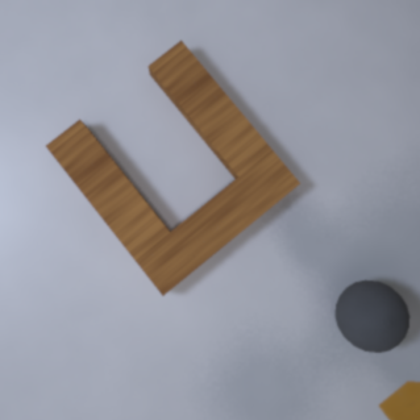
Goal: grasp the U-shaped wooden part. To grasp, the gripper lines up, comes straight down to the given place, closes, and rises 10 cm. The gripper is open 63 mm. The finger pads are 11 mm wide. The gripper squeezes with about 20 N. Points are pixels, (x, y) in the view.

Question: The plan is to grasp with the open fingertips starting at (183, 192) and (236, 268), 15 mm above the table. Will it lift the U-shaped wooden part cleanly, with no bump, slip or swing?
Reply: Yes
